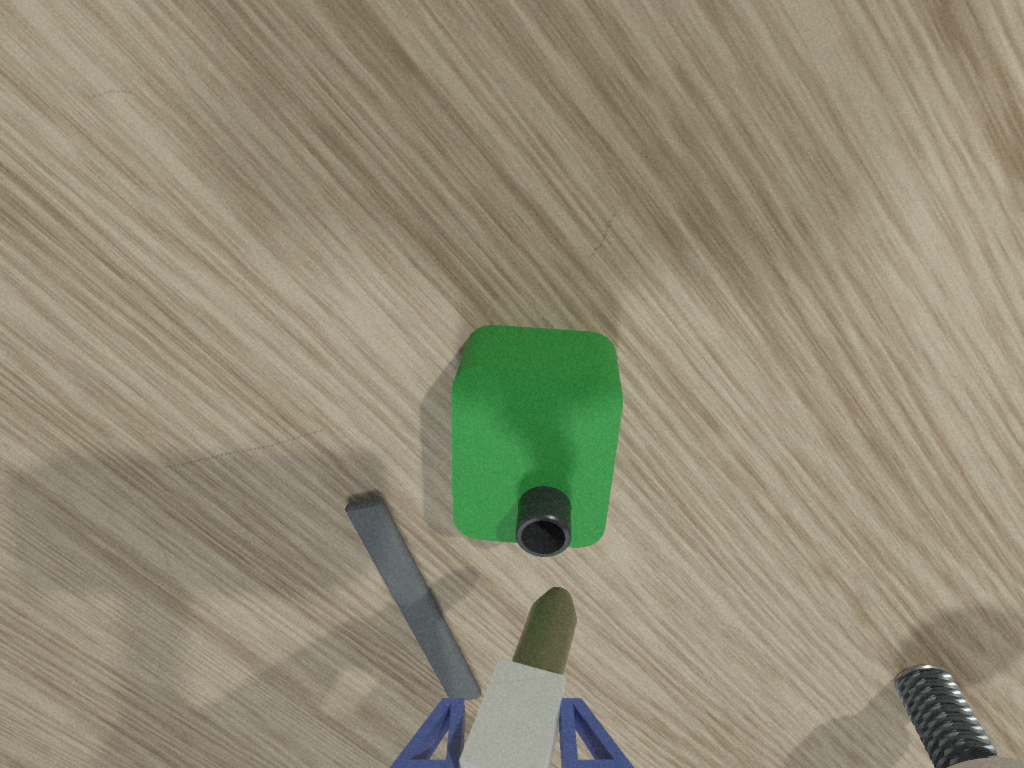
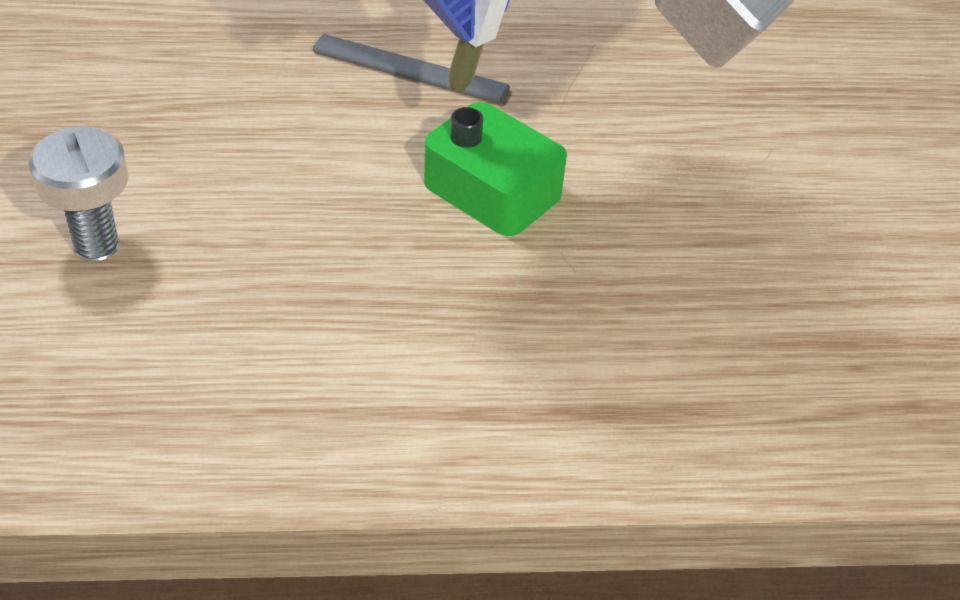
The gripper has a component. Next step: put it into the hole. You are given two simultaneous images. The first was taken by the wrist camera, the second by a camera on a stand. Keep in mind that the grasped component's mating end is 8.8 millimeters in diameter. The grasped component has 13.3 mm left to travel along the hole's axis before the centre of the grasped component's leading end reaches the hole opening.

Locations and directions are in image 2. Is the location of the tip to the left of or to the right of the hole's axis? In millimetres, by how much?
Left, 4.3 mm
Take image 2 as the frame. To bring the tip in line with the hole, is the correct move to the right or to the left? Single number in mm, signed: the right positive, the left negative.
4.3
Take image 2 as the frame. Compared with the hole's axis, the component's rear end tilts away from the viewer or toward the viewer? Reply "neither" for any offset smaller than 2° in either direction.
Away
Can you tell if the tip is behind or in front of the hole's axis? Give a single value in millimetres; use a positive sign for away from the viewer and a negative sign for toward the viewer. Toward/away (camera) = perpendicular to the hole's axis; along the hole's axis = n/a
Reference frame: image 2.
-1.3
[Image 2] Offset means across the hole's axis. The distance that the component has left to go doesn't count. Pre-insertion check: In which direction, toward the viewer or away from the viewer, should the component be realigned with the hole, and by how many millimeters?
Away from the viewer, 1.3 mm
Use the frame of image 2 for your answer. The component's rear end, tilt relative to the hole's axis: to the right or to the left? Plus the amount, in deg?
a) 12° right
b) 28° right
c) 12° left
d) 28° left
a
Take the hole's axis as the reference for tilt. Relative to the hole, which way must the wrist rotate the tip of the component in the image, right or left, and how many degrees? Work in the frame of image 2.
Right, 12 degrees
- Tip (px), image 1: (559, 597)
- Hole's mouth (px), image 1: (543, 537)
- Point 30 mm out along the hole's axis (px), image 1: (536, 663)
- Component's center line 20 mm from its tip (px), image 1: (533, 679)
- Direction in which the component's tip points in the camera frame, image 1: [0.27, -0.36, 0.89]
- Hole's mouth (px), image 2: (467, 116)
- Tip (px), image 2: (456, 88)
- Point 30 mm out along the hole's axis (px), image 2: (471, 48)
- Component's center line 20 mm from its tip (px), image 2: (471, 41)
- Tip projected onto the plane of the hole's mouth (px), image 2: (455, 118)
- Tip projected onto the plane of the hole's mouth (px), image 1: (560, 548)
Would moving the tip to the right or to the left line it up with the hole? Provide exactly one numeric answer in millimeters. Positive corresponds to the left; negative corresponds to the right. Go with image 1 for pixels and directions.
3.6
